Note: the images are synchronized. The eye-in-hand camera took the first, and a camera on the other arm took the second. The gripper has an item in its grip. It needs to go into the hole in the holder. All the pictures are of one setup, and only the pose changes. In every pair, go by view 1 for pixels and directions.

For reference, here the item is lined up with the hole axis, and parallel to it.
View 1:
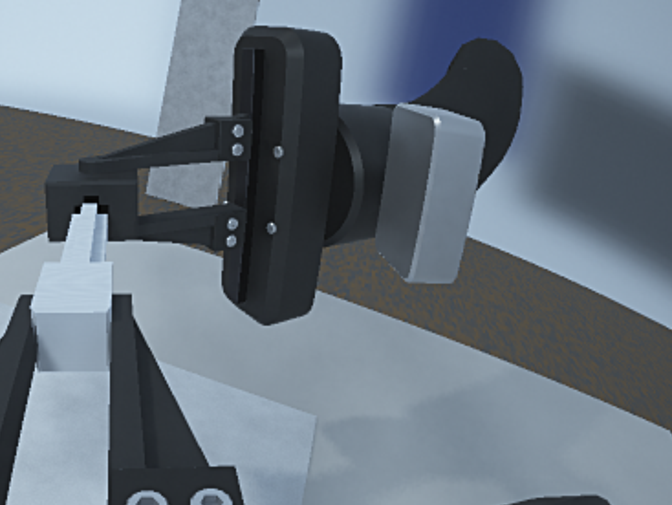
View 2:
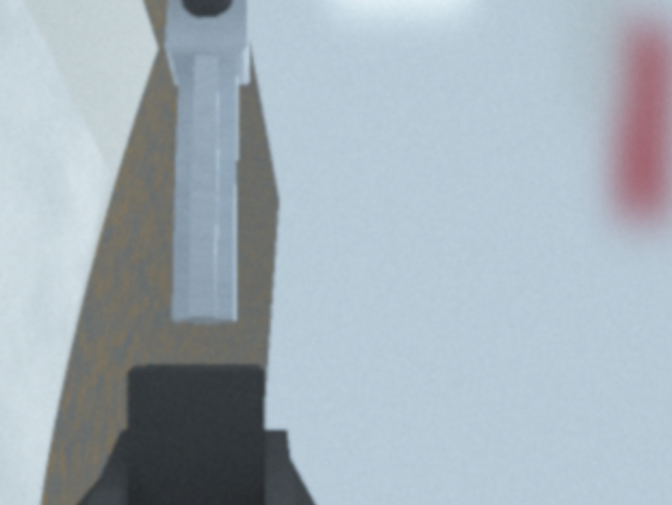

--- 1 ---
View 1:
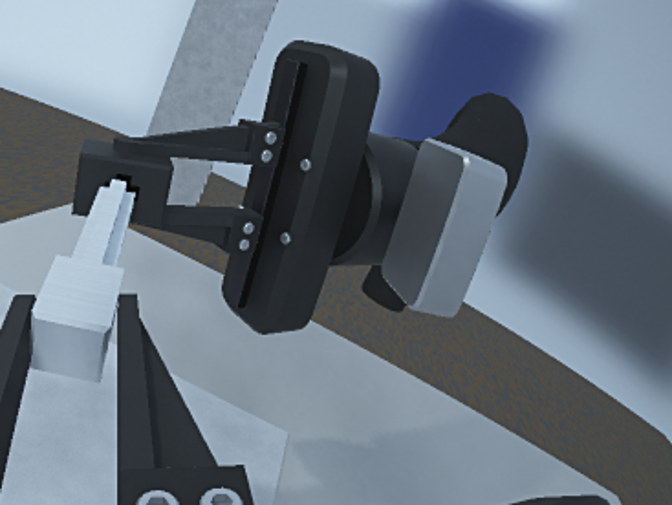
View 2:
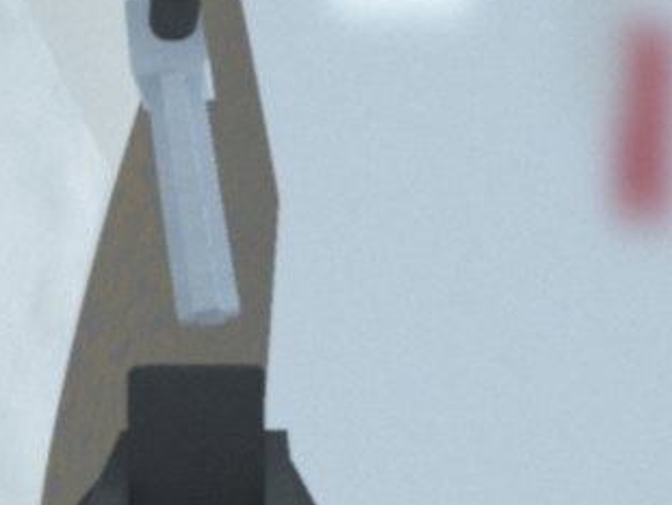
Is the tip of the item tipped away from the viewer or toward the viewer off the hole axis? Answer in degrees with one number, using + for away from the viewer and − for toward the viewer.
-8
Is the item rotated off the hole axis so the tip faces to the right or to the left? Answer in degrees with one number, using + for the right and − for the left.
8
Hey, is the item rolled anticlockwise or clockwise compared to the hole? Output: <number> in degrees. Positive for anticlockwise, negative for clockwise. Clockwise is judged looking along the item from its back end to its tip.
-1
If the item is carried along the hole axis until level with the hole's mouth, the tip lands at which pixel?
(116, 188)
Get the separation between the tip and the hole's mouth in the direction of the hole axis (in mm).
10

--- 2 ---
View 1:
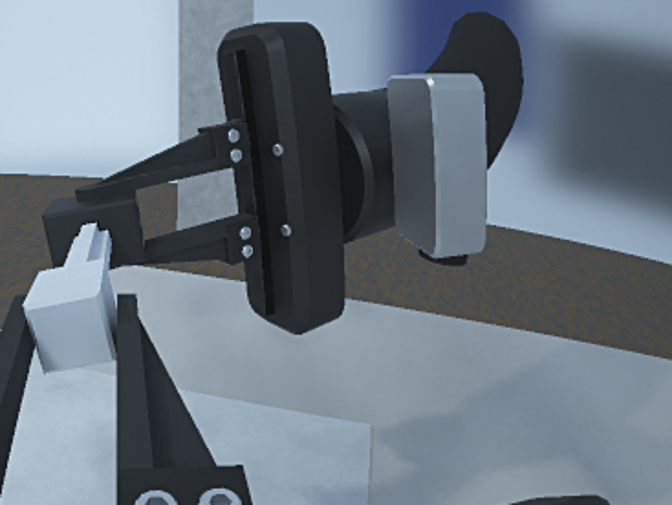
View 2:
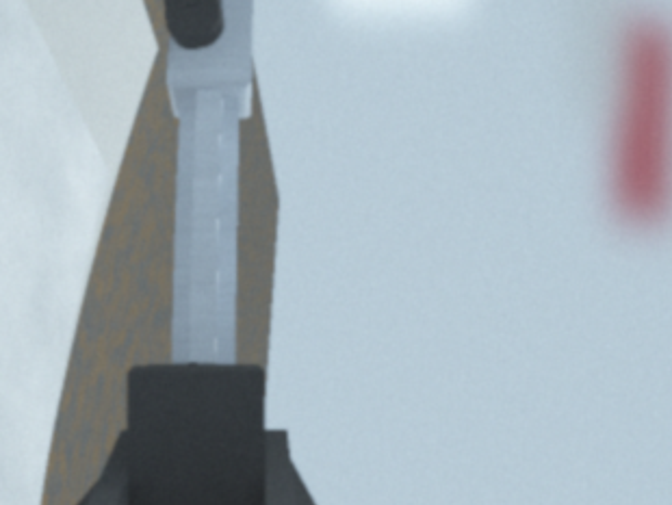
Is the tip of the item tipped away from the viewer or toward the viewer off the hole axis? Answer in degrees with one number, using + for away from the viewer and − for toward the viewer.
1
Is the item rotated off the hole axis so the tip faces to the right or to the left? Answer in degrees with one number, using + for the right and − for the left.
0
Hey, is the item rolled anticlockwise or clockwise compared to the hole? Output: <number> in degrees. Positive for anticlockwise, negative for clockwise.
2
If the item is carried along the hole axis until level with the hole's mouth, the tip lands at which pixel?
(93, 239)
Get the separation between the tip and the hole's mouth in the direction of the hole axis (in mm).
1
